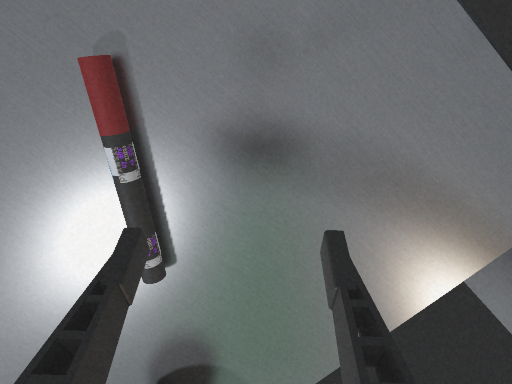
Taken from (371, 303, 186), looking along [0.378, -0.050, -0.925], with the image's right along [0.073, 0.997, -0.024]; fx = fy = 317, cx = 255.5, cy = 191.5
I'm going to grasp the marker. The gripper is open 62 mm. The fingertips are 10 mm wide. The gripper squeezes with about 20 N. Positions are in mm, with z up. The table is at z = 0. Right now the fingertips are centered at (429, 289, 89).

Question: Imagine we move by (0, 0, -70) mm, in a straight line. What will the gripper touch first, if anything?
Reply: Nothing

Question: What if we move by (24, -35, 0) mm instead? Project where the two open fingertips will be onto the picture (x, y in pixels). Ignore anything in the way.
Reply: (71, 296) and (230, 299)

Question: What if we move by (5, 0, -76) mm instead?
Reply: (193, 179) and (299, 180)
